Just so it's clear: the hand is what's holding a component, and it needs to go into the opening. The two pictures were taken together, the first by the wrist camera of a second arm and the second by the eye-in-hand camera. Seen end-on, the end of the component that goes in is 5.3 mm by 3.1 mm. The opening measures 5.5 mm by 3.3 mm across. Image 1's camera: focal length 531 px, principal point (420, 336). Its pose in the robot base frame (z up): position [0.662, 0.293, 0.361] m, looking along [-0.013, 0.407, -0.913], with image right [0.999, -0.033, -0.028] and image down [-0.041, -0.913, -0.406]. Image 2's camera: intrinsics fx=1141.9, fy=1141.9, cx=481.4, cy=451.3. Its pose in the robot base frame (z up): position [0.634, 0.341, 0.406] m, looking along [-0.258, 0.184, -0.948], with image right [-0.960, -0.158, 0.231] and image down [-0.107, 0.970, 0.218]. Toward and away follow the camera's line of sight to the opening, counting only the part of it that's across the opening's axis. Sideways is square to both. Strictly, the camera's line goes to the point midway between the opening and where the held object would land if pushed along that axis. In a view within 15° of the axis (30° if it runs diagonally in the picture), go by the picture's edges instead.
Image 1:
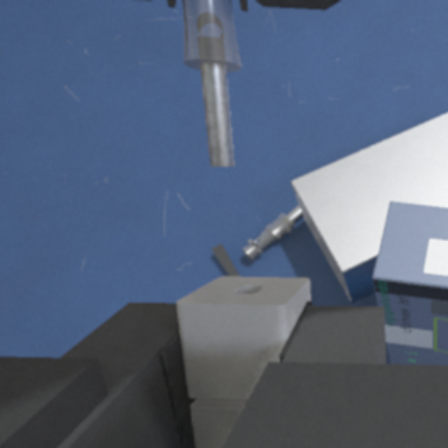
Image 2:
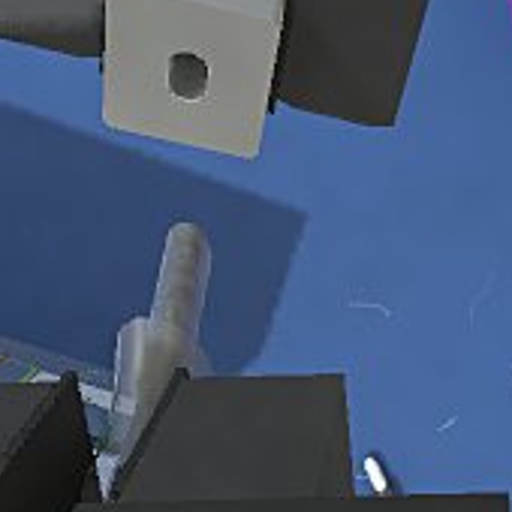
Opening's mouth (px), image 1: (249, 289)
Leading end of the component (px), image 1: (222, 166)
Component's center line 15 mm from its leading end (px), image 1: (211, 46)
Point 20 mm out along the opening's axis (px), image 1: (236, 143)
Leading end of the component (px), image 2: (191, 243)
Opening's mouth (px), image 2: (187, 77)
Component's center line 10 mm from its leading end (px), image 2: (171, 336)
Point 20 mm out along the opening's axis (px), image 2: (151, 244)
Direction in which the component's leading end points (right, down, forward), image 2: [0.02, -0.85, 0.52]
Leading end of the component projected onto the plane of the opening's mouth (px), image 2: (218, 104)
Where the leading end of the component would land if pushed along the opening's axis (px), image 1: (234, 285)

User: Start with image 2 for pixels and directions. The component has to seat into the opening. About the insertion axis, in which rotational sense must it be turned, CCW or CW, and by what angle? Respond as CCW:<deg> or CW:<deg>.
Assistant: CW:18

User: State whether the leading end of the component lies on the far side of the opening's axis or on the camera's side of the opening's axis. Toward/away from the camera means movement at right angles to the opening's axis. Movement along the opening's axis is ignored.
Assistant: Far side

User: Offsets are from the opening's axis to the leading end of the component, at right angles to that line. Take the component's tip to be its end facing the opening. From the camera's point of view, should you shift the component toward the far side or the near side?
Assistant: The near side
